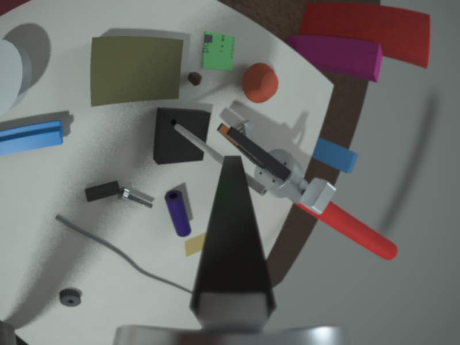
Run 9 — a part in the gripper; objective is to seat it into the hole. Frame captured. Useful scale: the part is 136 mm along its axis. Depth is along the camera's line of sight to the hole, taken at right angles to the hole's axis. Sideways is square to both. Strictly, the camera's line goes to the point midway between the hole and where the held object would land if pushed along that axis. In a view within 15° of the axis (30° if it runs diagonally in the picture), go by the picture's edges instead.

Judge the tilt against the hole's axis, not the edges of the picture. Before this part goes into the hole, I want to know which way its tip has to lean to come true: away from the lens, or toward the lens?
Away from the lens
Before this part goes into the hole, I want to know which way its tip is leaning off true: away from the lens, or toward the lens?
Toward the lens
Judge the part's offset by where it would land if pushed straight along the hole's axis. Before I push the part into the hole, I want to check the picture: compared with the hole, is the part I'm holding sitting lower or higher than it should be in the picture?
lower
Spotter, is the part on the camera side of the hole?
Yes
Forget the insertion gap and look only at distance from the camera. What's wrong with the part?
Too close to the camera.
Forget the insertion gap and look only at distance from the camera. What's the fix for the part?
Move it away from the camera.
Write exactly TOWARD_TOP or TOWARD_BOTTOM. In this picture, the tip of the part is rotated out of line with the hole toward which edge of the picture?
TOWARD_TOP
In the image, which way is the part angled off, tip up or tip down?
Tip up
